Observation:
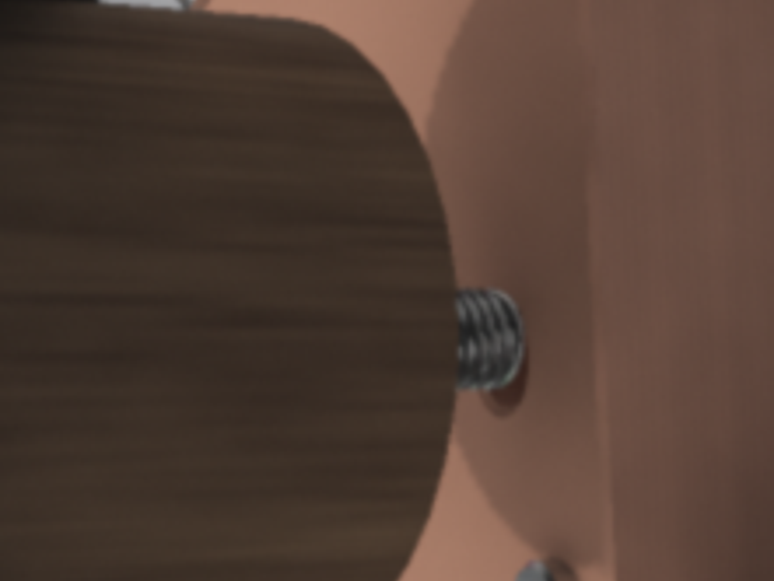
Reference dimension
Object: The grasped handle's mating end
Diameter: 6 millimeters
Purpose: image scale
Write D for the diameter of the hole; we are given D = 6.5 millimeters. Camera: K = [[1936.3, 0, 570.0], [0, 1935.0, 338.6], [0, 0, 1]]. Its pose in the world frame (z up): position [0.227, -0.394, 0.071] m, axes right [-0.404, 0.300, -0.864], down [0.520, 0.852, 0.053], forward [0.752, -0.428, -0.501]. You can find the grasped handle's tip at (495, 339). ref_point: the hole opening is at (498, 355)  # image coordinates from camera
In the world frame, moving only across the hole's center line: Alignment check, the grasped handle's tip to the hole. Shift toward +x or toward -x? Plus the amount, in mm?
+x, 1.5 mm

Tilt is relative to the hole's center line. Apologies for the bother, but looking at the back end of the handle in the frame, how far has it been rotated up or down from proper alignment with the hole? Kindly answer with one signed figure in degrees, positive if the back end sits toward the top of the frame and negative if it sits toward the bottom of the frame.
+3°

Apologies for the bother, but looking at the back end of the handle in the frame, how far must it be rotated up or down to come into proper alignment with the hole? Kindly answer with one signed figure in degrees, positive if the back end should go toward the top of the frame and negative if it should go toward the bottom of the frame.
-3°

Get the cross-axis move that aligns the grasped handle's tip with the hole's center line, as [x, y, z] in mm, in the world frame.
[1.5, 0.3, 0.0]

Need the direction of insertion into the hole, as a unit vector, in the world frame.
[0.00, 0.00, -1.00]

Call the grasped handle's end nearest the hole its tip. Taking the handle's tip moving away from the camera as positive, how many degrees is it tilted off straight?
11°
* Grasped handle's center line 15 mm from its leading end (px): (278, 339)
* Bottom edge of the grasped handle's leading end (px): (497, 388)
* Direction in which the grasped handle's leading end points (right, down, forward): [0.75, 0.00, 0.66]

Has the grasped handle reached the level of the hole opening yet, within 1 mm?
Yes
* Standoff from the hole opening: 0.7 mm
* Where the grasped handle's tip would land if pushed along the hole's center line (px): (506, 338)
